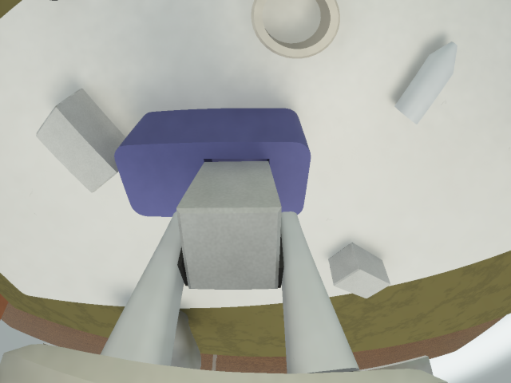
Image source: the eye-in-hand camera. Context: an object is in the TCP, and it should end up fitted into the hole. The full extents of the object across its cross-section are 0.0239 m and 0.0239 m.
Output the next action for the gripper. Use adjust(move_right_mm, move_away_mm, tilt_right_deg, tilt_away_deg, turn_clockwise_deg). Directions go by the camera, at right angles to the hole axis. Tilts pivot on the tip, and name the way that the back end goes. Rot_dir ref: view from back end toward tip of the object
adjust(0.0, 0.2, 1, 19, 0)
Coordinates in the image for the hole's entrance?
[237, 184]
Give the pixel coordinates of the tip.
[237, 190]
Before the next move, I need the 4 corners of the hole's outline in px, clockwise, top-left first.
[203, 158], [269, 158], [267, 207], [210, 207]
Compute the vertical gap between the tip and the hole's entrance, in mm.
4.0
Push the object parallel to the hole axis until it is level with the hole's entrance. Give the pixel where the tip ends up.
[237, 184]
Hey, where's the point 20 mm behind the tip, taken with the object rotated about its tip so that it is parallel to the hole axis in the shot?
[234, 228]
